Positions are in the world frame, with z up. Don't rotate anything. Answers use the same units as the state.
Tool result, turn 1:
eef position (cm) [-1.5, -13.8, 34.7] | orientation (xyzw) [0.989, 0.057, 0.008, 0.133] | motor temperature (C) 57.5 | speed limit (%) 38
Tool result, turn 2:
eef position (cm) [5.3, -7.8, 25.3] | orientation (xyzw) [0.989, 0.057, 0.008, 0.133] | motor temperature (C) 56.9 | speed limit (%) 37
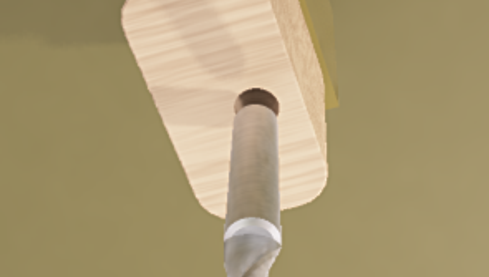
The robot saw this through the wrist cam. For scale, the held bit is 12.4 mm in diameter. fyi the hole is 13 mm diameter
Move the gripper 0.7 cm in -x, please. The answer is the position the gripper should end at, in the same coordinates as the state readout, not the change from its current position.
[4.6, -7.8, 25.3]
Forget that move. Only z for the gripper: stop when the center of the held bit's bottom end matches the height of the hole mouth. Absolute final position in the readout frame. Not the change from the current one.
[5.3, -7.8, 24.5]
